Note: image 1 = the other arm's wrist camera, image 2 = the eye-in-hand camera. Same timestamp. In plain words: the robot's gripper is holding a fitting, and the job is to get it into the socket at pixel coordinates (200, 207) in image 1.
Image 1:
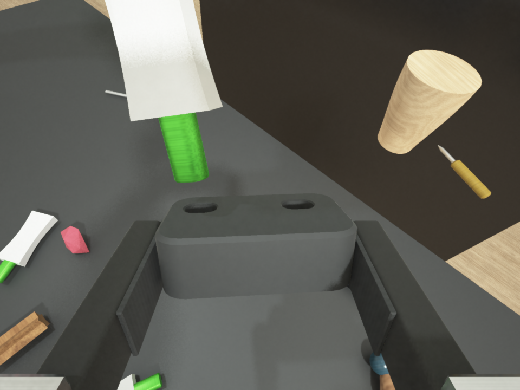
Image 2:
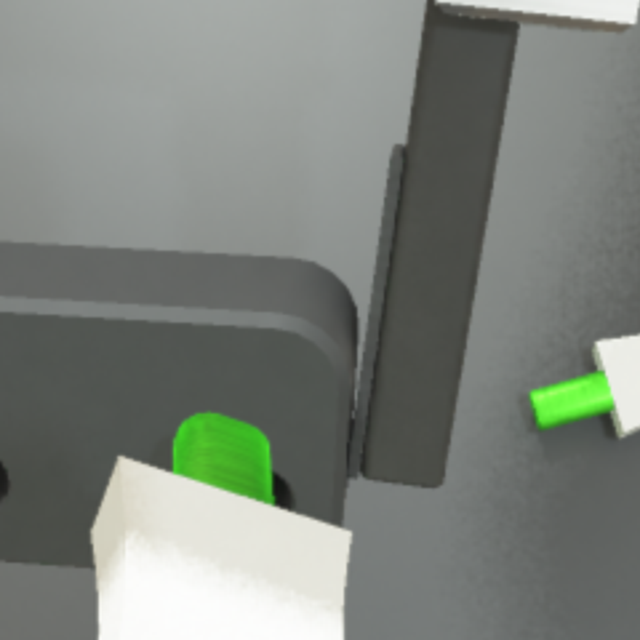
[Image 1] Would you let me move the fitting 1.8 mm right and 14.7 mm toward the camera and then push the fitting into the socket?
Not yet. That move goes the wrong way. Swing the fitting's tail end 8° right, pivoting on its tip. Roll it 20° counterclockwise, as seen from its tail end. Shift the fitting 1.8 mm right and 14.7 mm away from the camera. Then slide it straight in.
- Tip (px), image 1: [192, 178]
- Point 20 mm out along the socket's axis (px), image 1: [195, 151]
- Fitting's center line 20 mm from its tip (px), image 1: [174, 105]
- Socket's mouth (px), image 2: [243, 501]
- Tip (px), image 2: [222, 446]
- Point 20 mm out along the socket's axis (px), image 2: [220, 591]
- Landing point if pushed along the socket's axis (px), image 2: [240, 387]
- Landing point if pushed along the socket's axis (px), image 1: [197, 226]
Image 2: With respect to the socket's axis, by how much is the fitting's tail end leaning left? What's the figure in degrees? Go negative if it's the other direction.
-7
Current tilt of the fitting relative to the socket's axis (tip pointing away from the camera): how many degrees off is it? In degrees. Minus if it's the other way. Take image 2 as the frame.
2
